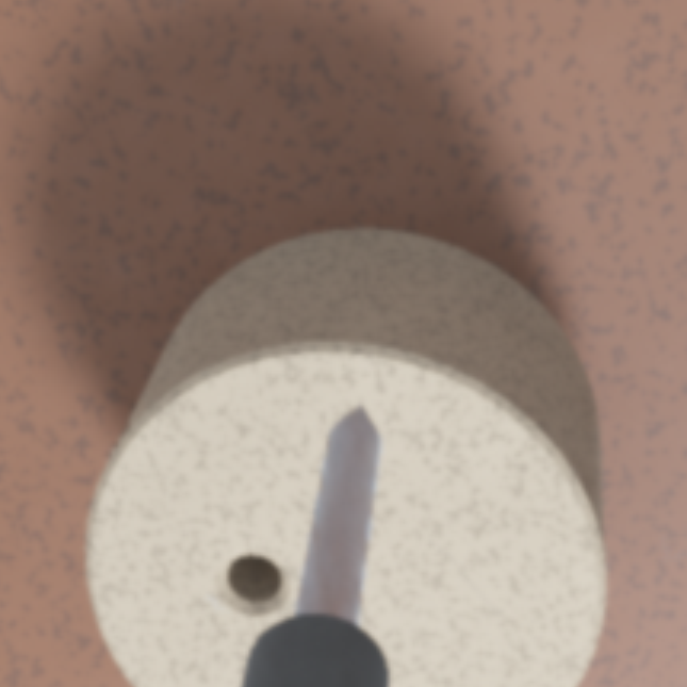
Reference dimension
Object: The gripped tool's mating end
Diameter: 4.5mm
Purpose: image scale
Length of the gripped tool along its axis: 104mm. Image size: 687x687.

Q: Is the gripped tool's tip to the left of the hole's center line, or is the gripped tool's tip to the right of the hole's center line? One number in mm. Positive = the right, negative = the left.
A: 5

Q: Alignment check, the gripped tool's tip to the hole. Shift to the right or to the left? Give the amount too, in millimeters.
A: left, 5 mm

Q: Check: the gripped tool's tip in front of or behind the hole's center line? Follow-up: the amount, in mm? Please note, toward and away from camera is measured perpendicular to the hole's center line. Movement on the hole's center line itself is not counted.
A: in front, 27 mm

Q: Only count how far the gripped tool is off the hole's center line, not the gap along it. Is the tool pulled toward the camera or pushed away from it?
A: pulled

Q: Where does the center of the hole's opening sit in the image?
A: (252, 583)

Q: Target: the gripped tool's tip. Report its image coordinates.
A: (360, 407)

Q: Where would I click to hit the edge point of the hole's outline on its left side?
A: (225, 575)

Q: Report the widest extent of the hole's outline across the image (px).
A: 57 px

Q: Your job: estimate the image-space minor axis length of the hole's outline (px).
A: 48 px

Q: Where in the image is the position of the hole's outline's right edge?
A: (280, 591)

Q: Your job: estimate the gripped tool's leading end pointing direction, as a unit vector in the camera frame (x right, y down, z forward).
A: [0.00, -0.56, 0.83]

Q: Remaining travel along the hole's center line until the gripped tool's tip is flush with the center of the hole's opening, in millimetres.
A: 11 mm

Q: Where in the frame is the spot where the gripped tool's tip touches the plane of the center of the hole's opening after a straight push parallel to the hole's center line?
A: (372, 356)

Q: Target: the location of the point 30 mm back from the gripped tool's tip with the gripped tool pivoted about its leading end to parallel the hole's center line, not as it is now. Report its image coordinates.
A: (317, 583)

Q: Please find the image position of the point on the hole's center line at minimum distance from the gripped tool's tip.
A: (234, 643)
